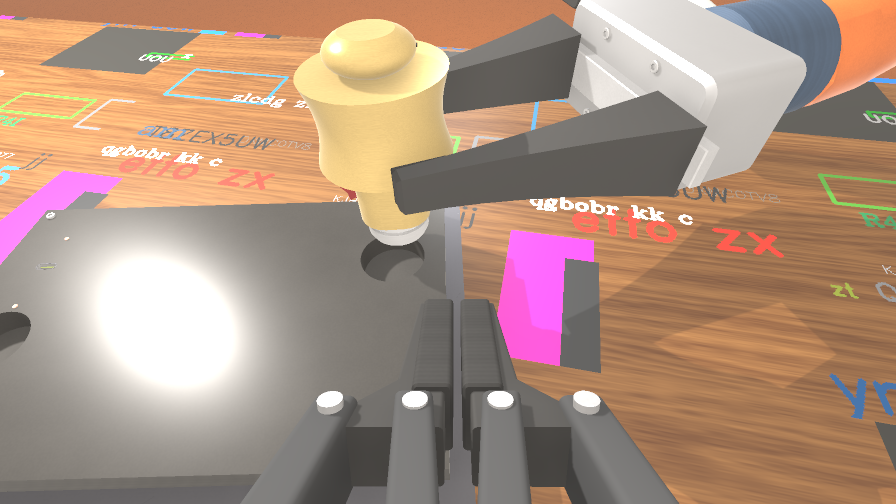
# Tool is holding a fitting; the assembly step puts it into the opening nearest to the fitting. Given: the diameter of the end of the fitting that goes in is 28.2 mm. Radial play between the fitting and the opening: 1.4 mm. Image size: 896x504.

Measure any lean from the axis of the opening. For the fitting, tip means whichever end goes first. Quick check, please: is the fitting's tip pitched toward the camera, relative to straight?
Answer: Yes
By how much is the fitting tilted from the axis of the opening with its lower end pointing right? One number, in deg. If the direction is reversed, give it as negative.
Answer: 1.4
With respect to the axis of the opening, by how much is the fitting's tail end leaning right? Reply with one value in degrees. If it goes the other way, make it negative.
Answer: -1.4
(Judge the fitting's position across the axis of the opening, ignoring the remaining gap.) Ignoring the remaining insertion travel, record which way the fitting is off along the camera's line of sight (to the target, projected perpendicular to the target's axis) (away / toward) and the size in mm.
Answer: Away, 7.3 mm
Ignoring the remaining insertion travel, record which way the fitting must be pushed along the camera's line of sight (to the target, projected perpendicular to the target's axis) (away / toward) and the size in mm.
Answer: Toward, 7.3 mm
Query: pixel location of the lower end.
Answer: (399, 227)
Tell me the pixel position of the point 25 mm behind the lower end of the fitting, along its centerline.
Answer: (392, 184)
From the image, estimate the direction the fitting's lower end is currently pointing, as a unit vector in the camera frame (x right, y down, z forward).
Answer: [0.05, 0.70, 0.71]
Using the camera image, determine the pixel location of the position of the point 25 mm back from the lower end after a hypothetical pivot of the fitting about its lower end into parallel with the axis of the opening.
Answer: (394, 186)
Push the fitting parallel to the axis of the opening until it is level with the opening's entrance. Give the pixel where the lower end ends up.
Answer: (402, 244)
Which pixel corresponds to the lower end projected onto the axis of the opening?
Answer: (389, 239)
